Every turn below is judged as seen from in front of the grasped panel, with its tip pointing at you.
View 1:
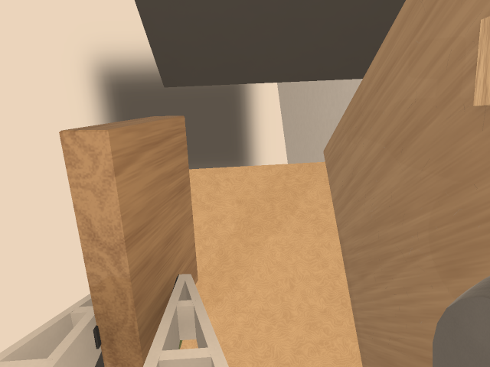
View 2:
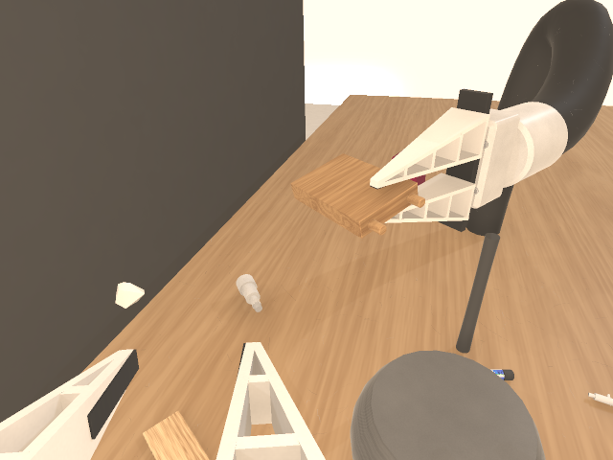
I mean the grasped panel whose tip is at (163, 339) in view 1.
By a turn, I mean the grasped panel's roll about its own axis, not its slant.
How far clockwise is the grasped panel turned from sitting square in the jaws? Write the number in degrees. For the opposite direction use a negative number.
-13
